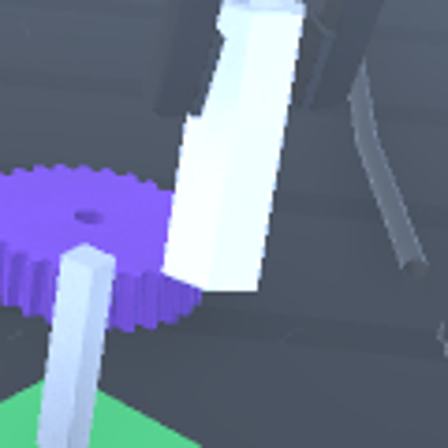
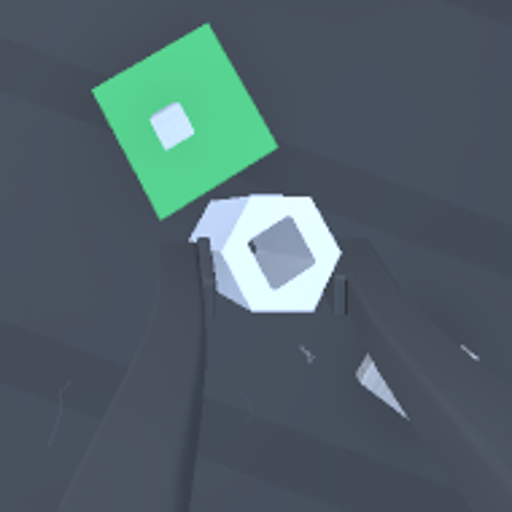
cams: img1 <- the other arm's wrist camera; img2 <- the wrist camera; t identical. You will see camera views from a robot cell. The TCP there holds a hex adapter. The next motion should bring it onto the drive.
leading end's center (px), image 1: (210, 274)
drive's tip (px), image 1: (88, 256)
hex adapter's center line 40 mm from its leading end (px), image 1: (252, 15)
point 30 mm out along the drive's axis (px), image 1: (113, 85)
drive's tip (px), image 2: (172, 126)
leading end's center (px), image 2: (232, 243)
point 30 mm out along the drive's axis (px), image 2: (176, 132)
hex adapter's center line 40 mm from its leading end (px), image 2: (278, 251)
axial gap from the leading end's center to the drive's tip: 7.1 mm
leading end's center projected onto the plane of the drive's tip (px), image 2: (228, 236)
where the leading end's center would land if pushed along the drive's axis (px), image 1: (203, 315)
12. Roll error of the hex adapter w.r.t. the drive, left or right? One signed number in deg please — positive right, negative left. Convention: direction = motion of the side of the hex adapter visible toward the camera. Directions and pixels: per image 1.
-1.2
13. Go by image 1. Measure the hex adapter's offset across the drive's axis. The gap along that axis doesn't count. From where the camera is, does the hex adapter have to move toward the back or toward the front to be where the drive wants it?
back
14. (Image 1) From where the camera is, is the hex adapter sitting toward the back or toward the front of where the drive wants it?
front
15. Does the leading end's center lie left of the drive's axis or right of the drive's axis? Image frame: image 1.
right
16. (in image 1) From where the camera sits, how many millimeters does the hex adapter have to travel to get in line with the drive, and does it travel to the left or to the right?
18.4 mm, to the left
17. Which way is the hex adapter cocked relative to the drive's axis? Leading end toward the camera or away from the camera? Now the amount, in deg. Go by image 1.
toward, 8.1 degrees
